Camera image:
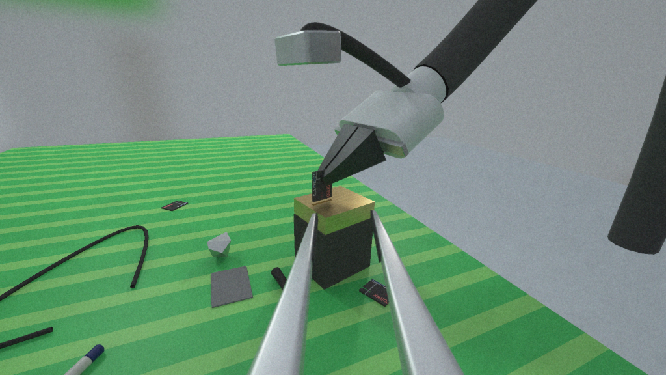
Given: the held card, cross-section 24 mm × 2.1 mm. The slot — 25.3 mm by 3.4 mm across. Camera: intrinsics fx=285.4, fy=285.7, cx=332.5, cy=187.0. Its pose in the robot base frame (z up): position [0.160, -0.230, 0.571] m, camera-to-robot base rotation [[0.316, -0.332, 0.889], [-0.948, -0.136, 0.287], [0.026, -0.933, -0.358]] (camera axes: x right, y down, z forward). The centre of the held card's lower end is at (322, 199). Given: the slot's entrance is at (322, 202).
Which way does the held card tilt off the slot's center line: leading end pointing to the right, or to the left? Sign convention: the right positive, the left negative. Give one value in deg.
0

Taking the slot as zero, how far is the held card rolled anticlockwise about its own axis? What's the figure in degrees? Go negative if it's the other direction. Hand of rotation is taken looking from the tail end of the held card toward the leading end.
0

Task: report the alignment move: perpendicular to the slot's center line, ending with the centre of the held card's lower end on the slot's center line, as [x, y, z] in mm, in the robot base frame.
[-0.1, -0.2, 0.0]

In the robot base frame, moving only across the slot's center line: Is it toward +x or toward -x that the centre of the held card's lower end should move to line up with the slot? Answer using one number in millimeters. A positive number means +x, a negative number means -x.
0

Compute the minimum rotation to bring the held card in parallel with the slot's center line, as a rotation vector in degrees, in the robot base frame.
[0, 0, 0]

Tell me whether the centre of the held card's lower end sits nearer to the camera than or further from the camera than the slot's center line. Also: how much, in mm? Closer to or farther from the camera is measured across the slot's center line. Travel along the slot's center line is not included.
Can't tell exactly from this view: probably between 3 mm nearer and 8 mm further. I'd look again from closer, or from another side.
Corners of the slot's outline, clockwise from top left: (311, 204), (330, 199), (332, 200), (313, 205)
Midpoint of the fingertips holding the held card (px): (320, 180)
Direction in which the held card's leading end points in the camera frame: [-0.02, 0.93, 0.36]
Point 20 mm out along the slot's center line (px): (322, 184)
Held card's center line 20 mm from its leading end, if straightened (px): (322, 181)
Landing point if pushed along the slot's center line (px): (322, 202)
